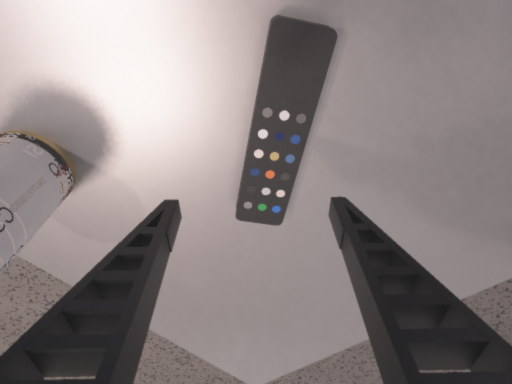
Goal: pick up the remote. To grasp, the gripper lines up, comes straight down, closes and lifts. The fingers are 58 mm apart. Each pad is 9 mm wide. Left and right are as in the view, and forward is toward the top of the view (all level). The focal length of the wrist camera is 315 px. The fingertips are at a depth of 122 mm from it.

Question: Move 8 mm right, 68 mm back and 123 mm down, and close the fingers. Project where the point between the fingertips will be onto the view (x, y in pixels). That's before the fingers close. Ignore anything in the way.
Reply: (263, 184)

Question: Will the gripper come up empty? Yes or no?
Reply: No
